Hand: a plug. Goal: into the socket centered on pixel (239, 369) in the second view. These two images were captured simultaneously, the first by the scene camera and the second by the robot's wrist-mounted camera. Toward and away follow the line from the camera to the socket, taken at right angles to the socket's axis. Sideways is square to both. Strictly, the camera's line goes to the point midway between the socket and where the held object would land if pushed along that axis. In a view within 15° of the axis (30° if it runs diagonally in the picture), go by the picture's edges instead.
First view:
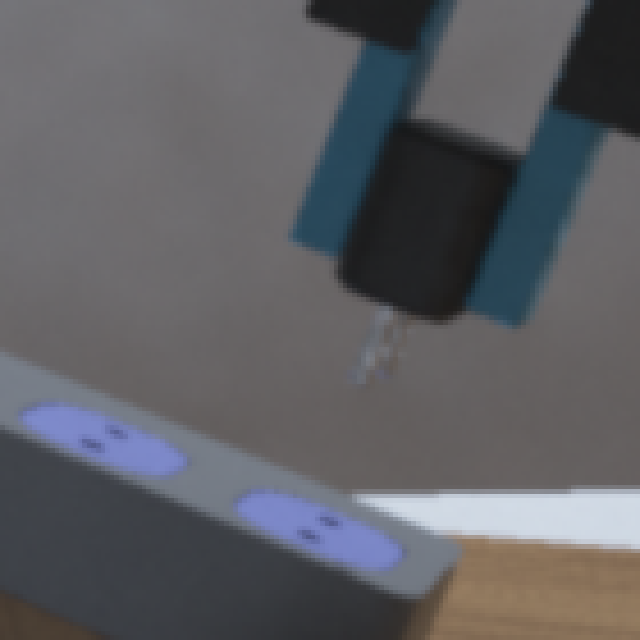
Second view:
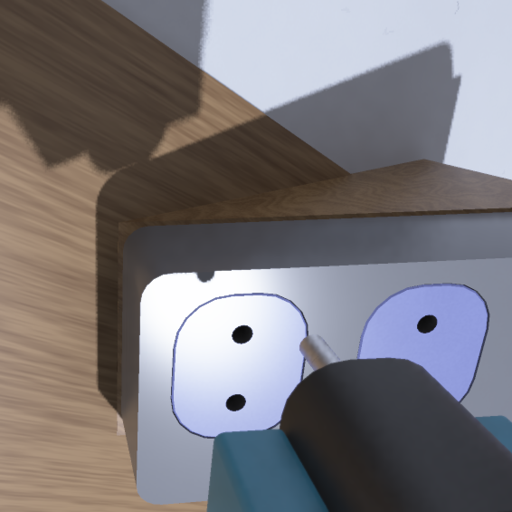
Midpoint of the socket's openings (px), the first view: (319, 528)
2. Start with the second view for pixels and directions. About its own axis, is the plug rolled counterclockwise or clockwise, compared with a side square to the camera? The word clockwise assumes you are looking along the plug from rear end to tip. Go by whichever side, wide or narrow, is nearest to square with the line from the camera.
Clockwise
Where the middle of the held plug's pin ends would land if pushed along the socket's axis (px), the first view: (303, 544)
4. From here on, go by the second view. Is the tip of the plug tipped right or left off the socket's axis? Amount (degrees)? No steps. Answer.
0 deg
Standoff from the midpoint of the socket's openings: 3.36 cm
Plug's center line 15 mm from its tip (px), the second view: (341, 447)
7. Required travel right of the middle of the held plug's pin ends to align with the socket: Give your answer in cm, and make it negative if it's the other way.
-0.88
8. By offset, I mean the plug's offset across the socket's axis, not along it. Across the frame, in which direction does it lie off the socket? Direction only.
right
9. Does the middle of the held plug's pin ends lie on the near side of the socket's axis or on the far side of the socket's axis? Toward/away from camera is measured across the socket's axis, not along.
Near side
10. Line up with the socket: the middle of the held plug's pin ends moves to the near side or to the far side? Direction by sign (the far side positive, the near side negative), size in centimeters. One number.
1.54
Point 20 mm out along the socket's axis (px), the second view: (268, 423)
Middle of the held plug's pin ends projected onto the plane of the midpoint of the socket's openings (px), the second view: (243, 302)
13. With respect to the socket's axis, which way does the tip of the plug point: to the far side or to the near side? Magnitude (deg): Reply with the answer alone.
0 deg
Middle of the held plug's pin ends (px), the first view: (369, 378)
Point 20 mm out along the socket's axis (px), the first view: (357, 433)
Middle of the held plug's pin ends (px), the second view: (302, 390)
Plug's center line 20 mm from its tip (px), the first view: (409, 277)
